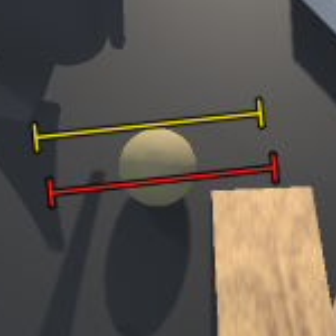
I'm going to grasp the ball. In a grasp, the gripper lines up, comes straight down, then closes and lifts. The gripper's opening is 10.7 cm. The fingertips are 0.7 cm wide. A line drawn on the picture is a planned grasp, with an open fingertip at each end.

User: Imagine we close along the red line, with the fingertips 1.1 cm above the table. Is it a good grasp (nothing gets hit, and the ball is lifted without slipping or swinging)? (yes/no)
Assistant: yes
